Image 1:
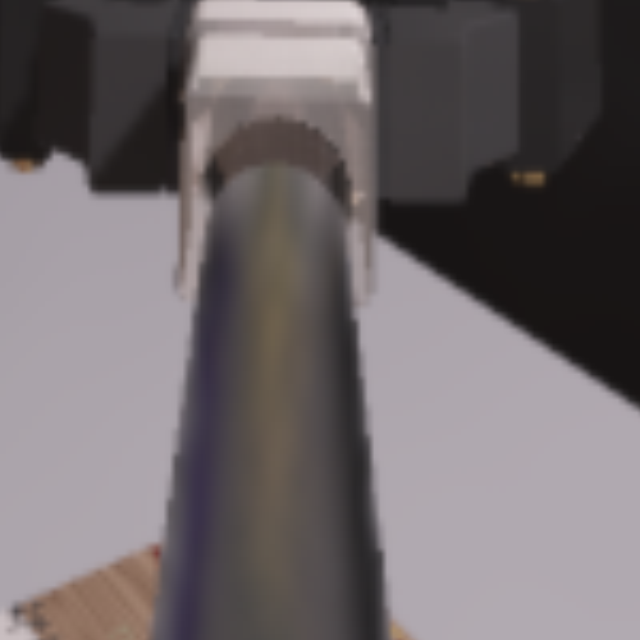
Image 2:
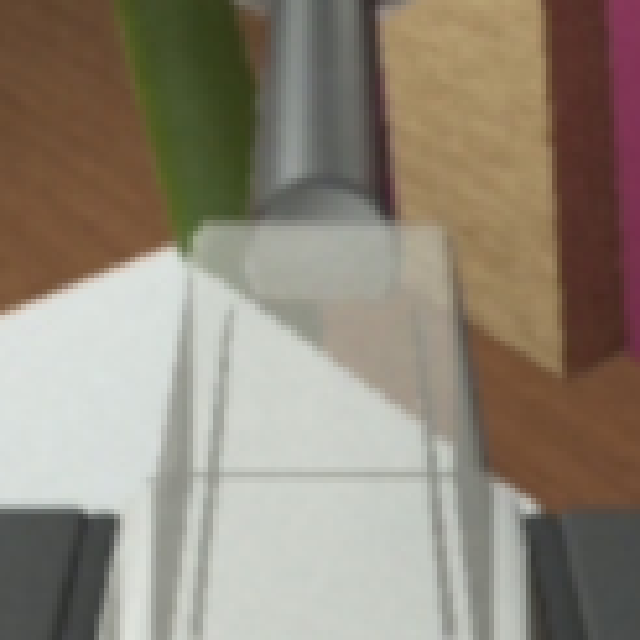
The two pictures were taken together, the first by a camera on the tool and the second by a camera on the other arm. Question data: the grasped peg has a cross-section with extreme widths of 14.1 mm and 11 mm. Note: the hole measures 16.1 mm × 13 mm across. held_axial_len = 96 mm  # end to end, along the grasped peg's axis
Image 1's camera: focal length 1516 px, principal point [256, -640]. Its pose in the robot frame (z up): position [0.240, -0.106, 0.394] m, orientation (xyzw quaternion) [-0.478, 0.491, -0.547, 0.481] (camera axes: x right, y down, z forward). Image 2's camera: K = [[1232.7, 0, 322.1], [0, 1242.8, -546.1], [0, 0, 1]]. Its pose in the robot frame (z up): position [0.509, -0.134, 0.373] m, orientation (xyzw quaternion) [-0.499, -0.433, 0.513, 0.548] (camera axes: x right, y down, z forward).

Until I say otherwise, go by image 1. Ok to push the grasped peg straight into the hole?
Yes. It's lined up and straight, so slide it straight in.
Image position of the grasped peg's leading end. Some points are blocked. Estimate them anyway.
[275, 238]
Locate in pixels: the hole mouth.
[276, 198]
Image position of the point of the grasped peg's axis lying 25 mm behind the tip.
[274, 355]
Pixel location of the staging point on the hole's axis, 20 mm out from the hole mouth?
[275, 275]
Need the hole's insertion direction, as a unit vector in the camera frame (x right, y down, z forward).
[0.02, 0.19, 0.98]
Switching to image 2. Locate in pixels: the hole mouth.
[322, 350]
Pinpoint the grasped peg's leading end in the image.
[322, 259]
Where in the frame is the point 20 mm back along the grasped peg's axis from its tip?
[322, 134]
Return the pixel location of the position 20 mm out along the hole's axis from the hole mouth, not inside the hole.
[322, 198]
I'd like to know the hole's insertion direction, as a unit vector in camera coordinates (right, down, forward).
[0.00, 0.00, -1.00]
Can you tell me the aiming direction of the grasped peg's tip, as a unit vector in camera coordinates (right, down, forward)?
[0.00, 0.00, -1.00]
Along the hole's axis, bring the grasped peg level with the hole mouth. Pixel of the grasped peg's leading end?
[322, 350]
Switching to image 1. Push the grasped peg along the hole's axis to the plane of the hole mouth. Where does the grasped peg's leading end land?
[276, 198]
